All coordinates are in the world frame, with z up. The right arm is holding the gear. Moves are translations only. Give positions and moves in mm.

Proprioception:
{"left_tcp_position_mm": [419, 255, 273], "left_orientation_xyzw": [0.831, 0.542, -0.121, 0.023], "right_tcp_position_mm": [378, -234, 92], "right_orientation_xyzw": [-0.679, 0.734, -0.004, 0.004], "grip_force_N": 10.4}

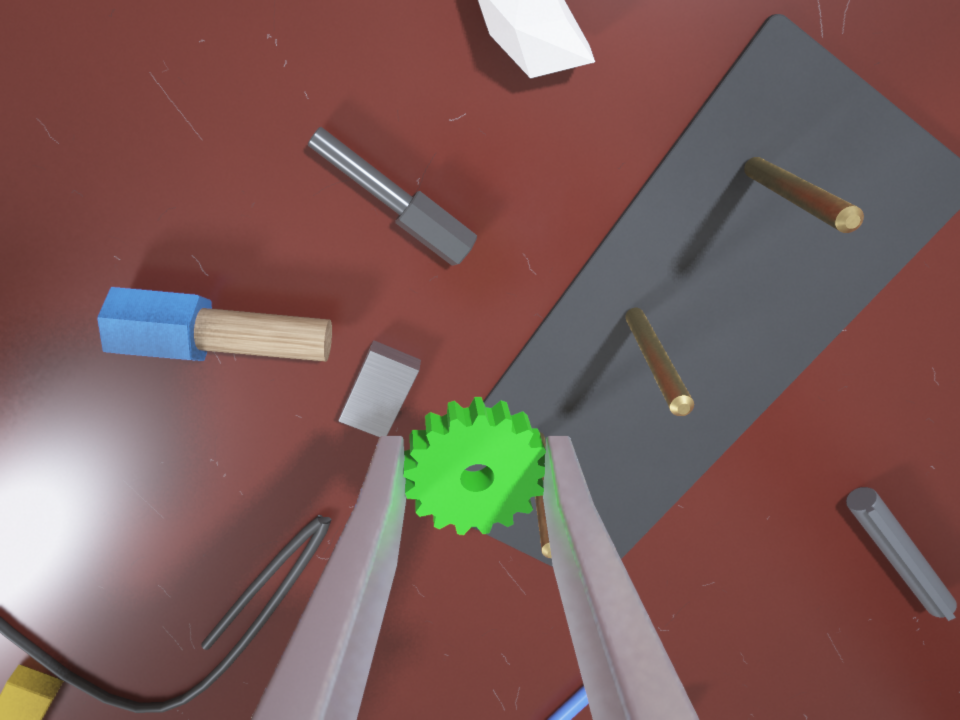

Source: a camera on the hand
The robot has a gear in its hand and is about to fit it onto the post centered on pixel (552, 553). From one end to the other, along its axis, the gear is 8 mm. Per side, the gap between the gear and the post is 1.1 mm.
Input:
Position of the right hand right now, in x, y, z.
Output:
[378, -234, 92]
